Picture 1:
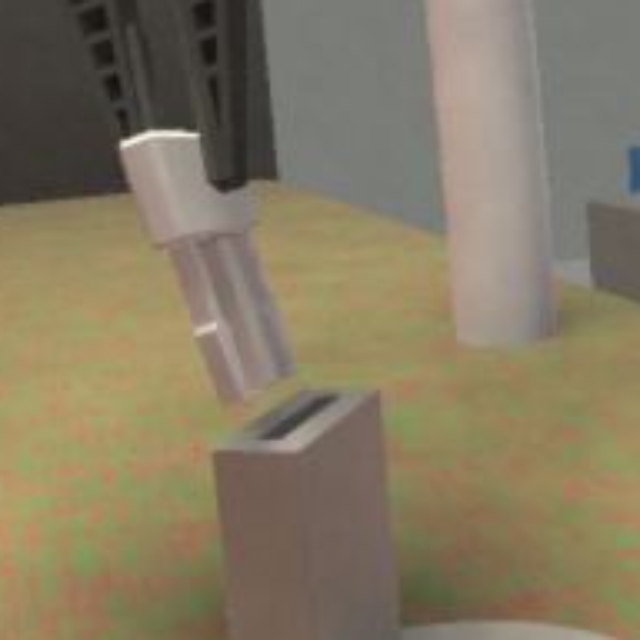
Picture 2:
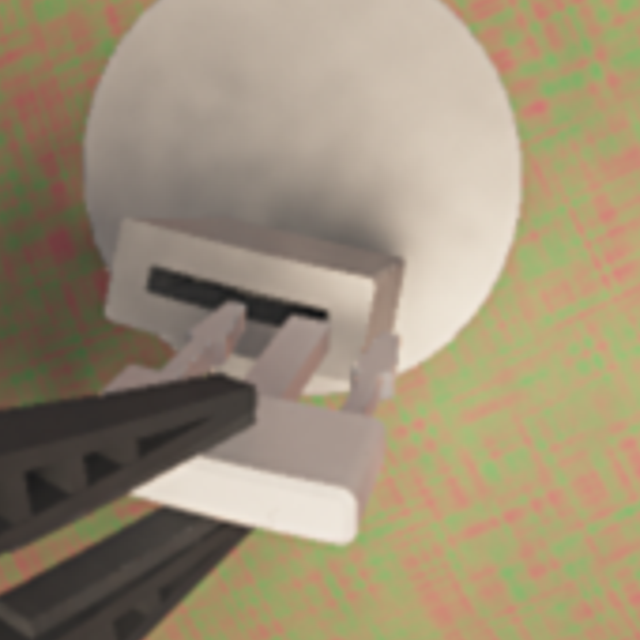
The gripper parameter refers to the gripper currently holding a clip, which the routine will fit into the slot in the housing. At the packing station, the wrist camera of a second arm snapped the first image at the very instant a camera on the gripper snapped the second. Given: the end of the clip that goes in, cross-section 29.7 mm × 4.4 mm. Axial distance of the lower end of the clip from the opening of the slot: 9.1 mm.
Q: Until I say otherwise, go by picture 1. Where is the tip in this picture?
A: (263, 389)

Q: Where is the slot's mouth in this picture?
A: (301, 416)

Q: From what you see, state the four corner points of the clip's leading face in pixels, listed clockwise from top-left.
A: (221, 407), (279, 379), (300, 372), (244, 400)

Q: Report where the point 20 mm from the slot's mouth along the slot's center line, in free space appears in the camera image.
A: (291, 313)

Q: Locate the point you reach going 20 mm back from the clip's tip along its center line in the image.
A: (226, 283)

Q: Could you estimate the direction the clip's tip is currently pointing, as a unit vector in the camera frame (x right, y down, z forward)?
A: [0.32, 0.95, 0.01]

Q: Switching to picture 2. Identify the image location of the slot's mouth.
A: (235, 301)

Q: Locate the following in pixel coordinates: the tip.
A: (311, 332)

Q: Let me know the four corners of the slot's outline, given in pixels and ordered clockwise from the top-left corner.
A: (150, 263), (330, 309), (325, 338), (144, 292)

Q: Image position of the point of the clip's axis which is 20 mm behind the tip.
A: (271, 388)

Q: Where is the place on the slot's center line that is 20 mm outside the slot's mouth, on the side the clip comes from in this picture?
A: (202, 314)

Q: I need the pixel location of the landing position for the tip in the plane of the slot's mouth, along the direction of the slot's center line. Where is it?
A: (320, 325)

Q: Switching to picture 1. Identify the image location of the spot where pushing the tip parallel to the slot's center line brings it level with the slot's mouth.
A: (268, 438)

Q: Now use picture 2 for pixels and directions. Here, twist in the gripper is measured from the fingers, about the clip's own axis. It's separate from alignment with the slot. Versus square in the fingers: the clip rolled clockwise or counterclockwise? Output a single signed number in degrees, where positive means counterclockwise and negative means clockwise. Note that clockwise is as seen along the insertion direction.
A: -4

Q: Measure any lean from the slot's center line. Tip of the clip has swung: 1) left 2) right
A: 2

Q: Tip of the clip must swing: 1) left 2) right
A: 1

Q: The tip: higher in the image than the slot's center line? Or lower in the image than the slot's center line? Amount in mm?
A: 2.6 mm lower

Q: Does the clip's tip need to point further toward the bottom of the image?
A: Yes

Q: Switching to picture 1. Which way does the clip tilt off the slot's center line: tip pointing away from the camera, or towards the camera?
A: towards

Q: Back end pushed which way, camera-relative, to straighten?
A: Toward the camera.
